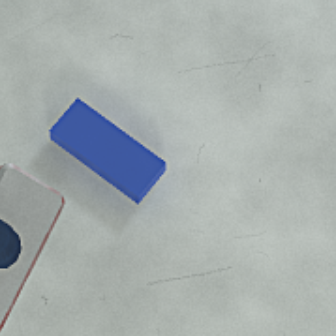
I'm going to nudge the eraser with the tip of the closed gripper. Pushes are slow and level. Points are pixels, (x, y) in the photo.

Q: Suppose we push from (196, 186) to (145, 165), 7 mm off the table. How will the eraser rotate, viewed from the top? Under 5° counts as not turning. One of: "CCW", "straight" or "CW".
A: straight
